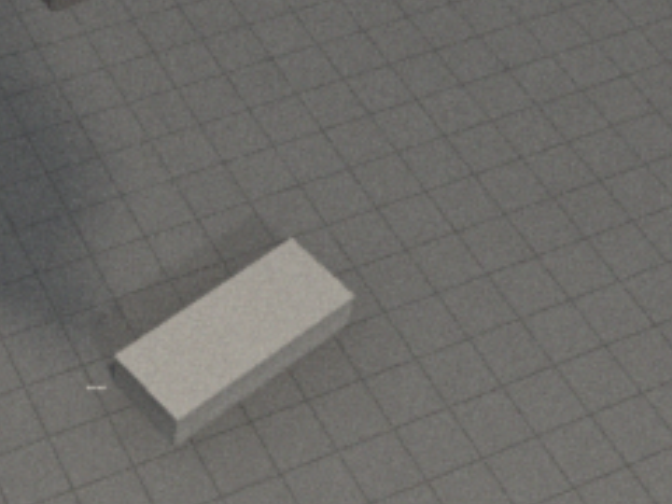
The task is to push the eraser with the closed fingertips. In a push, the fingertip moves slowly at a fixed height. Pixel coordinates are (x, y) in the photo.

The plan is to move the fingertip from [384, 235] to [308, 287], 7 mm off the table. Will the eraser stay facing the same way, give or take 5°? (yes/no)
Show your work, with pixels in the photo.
In the photo, it goes mostly left.
The center of mass is at [234, 339].
The push's line passes through the center of mass.
Pushing left, through the center of mass, slides it with almost no turn.
Answer: yes
